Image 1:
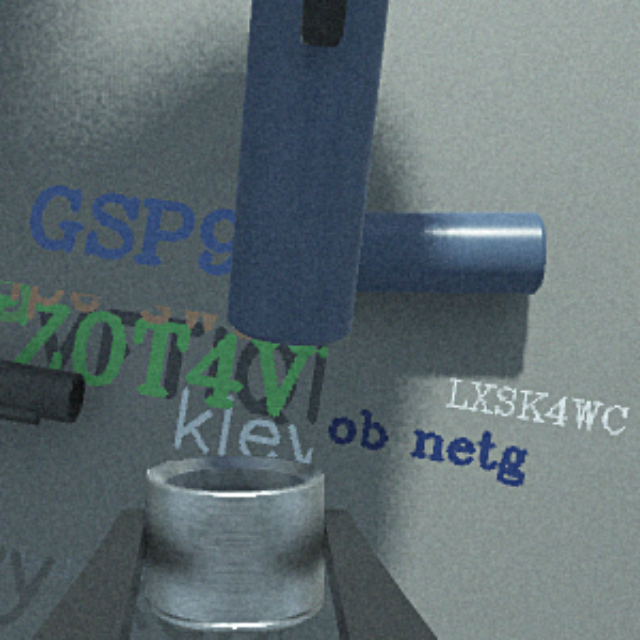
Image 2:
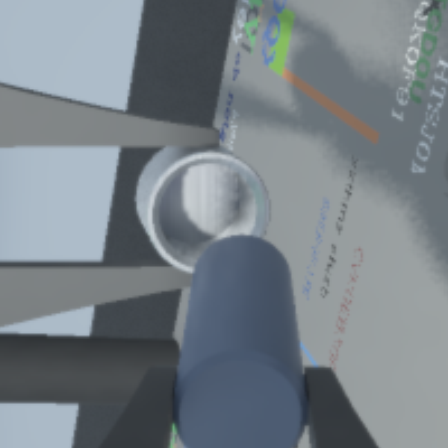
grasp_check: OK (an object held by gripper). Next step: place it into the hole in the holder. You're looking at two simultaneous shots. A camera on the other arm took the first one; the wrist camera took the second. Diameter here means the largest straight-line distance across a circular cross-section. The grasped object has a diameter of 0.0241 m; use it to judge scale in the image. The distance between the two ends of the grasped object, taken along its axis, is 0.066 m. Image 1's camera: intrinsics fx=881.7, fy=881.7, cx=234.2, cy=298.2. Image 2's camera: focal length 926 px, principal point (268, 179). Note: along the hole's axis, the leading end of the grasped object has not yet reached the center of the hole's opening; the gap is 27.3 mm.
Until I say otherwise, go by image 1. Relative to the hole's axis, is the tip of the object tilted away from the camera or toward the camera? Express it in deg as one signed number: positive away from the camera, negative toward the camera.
13

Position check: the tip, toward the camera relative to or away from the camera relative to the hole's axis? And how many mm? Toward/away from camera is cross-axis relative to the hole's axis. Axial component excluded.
3.0 mm away

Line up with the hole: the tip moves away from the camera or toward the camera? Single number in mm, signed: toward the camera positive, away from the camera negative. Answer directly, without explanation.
3.0

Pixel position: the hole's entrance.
(234, 472)

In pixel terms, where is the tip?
(288, 328)

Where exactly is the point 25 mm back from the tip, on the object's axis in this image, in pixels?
(300, 200)

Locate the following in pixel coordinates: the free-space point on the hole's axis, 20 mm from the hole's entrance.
(234, 367)

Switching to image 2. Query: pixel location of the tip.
(242, 279)

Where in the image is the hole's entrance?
(209, 214)

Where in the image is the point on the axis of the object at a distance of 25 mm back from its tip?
(241, 321)

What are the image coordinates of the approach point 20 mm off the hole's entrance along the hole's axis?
(224, 231)

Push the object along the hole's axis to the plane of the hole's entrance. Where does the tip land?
(219, 251)

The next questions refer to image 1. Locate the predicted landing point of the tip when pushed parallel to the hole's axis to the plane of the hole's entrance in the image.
(288, 469)
